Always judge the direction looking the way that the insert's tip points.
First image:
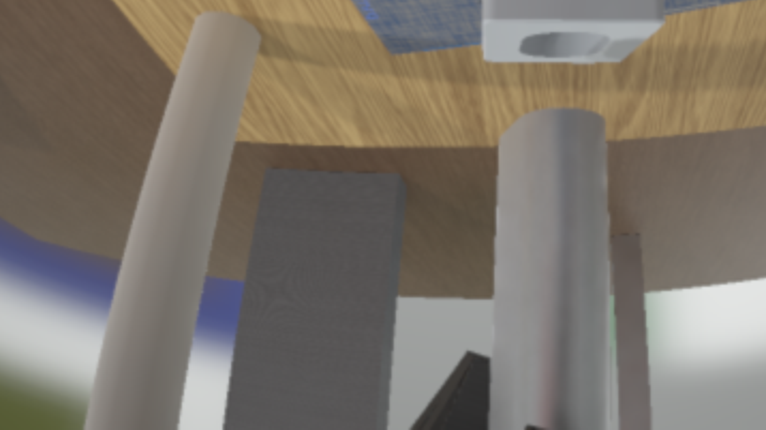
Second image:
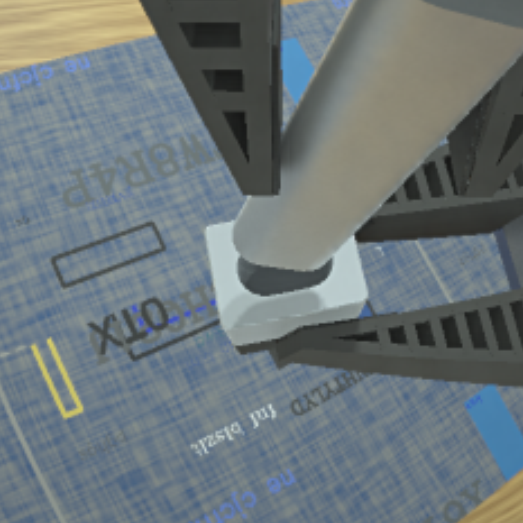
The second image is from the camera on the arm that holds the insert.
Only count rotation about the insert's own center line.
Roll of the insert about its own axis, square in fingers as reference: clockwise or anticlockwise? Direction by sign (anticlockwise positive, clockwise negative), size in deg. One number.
-2
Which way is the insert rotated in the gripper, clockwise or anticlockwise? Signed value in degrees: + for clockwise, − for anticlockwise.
2
